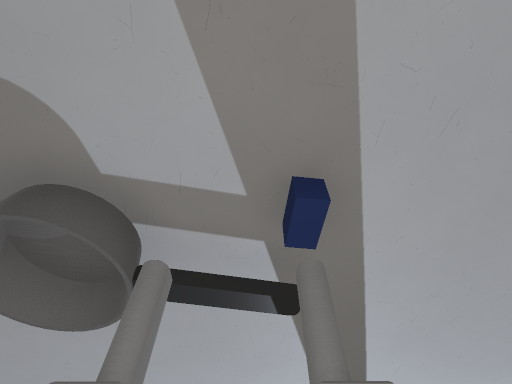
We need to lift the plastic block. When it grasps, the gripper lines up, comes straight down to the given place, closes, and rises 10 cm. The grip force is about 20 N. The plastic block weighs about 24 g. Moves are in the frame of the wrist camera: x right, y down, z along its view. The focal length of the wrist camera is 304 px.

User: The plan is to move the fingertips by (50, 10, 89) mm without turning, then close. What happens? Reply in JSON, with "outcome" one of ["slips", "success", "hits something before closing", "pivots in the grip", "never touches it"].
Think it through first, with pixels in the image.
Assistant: Open fingertips: (264, 254) and (343, 254)
Their height above the table: 15 mm
Way in: clear.
Between the pads: nothing. They close 7 mm to the side of it.
Answer: {"outcome": "never touches it"}
